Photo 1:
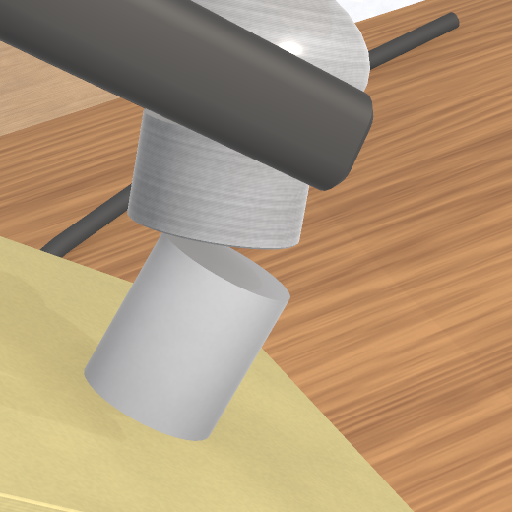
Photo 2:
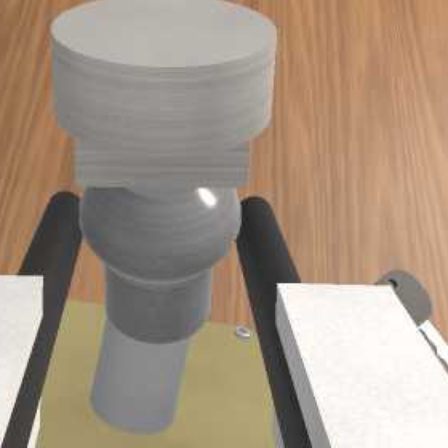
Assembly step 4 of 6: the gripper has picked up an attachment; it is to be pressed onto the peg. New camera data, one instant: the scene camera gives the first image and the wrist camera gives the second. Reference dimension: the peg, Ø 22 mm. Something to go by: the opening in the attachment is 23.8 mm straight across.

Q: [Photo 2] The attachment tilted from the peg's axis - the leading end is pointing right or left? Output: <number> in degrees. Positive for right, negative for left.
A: +8
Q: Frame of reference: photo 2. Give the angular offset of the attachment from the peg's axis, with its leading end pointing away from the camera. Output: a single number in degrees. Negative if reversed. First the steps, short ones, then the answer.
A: If it were straight, the attachment would be seen about 64° from end-on
It's seen about 47° from end-on
Its tail end leans 64 - 47 = 17° toward the camera, so its leading end points away from the camera
Final answer: +17
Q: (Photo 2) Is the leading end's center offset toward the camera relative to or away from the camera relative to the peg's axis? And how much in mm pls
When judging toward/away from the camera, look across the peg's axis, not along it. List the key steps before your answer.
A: Photo 2: leading end at (157, 302), peg at (152, 308)
Photo 1: leading end at (213, 228), peg at (227, 263)
Let g be the gap along the axis, d the offset away from photo 2's camera, and s the offset to the right in photo 2
s ≈ 1.0 mm
In photo 2 it looks 1.5 mm out along the axis: 0.9 g + 0.44 d = 1.5
In photo 1 it looks -4.5 mm across the axis (right is positive): 0.9 d + 0.44 s = -4.5
Solving: g = 4.4 mm, d = -5.5 mm
Final answer: 5.5 mm toward
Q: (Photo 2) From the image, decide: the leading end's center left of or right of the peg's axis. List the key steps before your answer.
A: Leading end at (157, 302), peg at (152, 308)
Gap along the axis ≈ 4.4 mm
Pushed straight on, it lands at (154, 319)
Its miss has a component of 4.0 px right
Scale that way ≈ 4.02 px/mm
Offset = 4.0 / 4.02 = 1.0 mm
Final answer: Right
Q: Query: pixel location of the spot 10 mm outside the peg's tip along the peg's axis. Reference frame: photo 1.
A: (259, 208)
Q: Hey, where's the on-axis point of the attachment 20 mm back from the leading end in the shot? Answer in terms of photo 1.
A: (235, 98)
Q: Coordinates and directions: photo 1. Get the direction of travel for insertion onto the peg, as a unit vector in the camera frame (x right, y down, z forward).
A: [-0.51, 0.85, 0.14]
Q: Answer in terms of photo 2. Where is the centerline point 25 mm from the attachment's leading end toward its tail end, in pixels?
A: (159, 217)
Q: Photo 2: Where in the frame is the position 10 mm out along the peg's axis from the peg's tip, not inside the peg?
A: (160, 270)
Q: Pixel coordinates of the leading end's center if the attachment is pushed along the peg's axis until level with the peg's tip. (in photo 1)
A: (199, 252)
